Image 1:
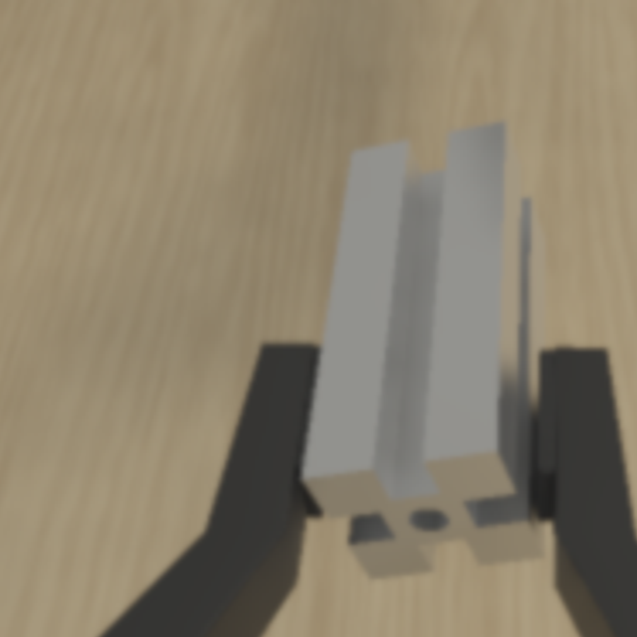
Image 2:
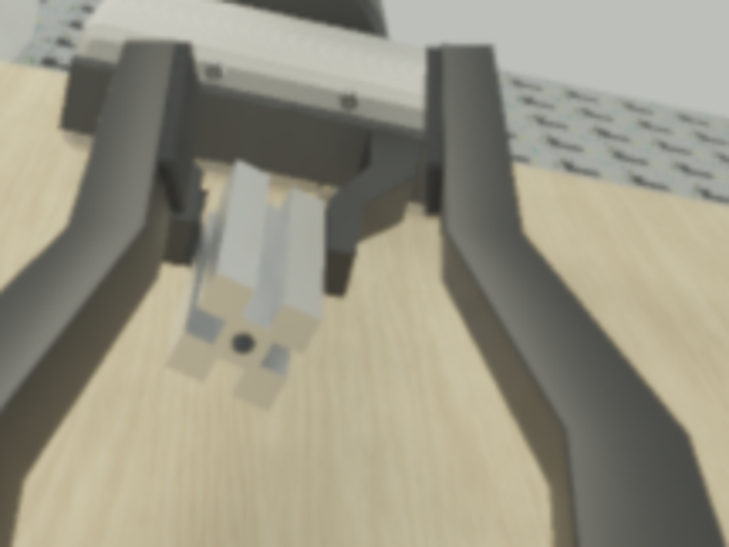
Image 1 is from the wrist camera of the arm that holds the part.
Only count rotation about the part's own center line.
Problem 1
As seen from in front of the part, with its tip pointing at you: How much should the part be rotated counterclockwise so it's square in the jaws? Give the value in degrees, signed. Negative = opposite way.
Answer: +15
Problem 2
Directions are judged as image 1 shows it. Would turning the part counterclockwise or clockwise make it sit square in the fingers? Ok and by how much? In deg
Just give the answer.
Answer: clockwise, 15°
